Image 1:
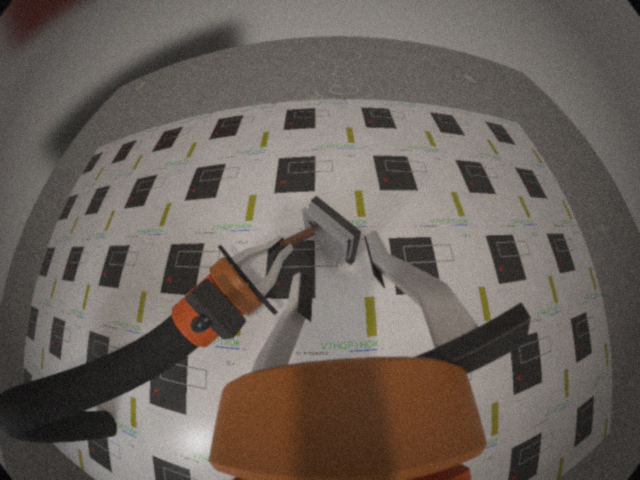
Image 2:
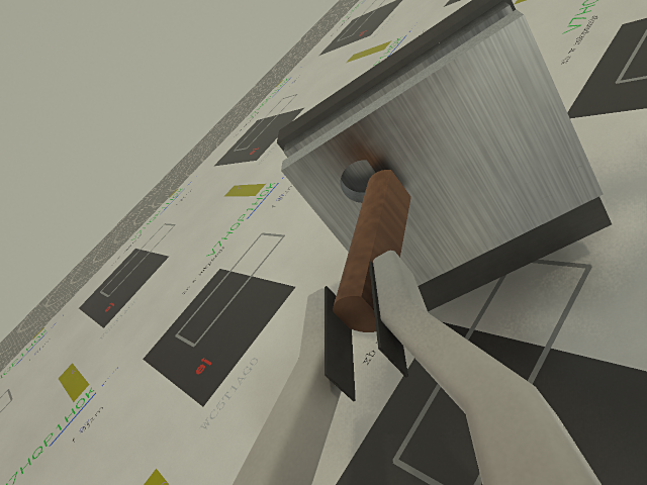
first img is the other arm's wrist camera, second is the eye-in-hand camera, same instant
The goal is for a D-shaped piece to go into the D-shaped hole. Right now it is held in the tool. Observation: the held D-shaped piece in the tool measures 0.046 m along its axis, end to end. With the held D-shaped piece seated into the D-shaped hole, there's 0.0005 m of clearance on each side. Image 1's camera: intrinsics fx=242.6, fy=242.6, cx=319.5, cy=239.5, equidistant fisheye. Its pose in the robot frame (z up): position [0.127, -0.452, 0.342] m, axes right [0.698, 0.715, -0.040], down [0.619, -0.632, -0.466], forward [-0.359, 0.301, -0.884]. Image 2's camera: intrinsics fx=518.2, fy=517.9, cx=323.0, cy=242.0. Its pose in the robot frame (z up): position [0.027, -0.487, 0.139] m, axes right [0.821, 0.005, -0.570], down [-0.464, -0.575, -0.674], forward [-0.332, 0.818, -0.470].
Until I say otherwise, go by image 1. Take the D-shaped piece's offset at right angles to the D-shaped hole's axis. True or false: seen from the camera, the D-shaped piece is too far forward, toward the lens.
False
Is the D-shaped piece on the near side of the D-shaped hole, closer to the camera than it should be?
No
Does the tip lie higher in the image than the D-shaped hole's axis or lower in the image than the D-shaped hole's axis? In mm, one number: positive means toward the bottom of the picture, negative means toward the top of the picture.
+7.1
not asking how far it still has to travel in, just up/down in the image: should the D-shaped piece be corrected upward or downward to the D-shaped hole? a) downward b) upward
b
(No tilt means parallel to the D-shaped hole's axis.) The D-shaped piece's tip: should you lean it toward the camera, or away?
away
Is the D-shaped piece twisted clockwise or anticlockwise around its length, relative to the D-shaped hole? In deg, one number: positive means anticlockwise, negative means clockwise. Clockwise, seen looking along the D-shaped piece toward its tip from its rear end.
+2
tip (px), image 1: [313, 230]
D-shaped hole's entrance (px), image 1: [312, 225]
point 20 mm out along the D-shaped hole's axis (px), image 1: [300, 234]
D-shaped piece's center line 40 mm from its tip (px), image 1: [286, 244]
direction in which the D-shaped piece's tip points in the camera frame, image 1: [0.88, -0.44, 0.17]
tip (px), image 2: [390, 188]
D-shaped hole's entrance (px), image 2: [364, 182]
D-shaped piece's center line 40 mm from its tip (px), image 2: [365, 293]
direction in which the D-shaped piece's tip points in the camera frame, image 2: [0.23, -0.69, 0.68]
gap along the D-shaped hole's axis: 2.9 mm
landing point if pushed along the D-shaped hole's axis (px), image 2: [389, 183]
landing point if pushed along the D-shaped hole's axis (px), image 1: [315, 229]
